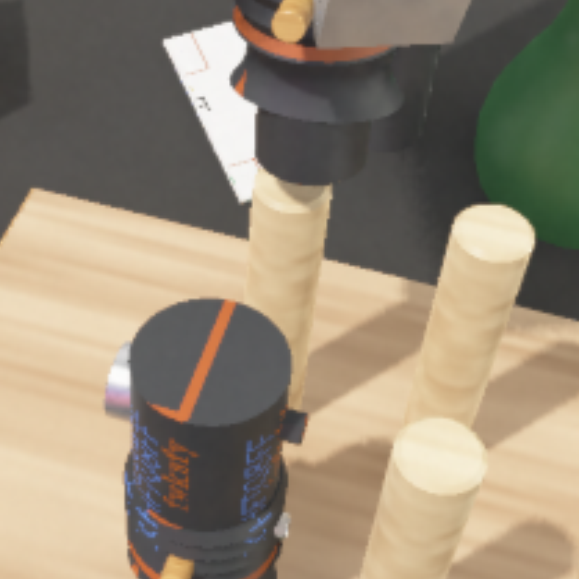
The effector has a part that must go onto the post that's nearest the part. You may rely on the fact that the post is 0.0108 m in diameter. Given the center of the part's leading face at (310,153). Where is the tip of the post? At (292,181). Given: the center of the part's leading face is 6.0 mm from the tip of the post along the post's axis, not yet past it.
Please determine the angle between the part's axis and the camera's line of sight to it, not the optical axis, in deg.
55 deg
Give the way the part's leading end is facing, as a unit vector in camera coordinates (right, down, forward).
[0.00, 0.71, 0.71]
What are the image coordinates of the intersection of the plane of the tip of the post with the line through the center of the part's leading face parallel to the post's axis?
(306,187)
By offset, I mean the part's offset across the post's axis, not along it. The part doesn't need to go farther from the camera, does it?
Yes, it does.
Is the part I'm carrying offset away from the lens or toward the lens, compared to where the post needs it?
It's offset toward the lens.
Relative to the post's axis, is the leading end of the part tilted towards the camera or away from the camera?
towards
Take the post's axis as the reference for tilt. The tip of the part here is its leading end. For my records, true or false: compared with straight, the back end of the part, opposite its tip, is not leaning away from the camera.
False
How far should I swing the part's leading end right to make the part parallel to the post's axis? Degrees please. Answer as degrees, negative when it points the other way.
-2
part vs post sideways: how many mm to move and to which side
1.9 mm, left
